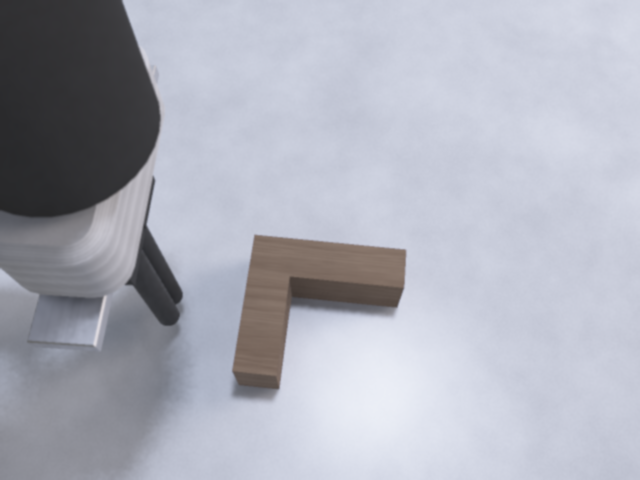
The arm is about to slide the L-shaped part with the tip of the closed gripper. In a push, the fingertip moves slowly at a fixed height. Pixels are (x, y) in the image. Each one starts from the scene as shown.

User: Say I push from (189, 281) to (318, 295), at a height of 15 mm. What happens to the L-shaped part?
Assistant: It slides along with almost no turn.

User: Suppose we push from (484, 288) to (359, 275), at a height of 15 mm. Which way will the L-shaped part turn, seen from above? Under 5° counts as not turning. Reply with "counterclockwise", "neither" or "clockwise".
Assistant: counterclockwise

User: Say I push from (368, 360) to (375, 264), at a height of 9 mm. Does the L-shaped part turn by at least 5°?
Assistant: Yes

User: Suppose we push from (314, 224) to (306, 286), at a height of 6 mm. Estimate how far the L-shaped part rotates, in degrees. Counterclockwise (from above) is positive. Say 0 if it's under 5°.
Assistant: 0

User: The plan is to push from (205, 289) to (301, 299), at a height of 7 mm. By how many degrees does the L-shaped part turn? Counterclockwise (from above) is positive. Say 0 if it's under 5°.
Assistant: 0

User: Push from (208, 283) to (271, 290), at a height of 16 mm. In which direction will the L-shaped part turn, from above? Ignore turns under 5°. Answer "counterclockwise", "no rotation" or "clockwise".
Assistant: no rotation

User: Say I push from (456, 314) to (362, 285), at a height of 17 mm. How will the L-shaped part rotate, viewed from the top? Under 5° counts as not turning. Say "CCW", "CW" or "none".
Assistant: CCW

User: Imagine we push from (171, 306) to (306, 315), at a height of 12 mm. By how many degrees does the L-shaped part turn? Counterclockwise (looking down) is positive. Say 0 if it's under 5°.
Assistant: 13

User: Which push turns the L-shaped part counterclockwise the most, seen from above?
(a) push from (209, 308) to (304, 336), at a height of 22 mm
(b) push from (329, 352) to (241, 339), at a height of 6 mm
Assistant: (a)

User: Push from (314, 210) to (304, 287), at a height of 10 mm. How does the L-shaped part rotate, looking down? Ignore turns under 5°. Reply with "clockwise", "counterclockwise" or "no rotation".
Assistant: no rotation

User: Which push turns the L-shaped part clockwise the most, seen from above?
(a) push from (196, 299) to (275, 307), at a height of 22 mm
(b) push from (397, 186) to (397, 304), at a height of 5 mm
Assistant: (b)
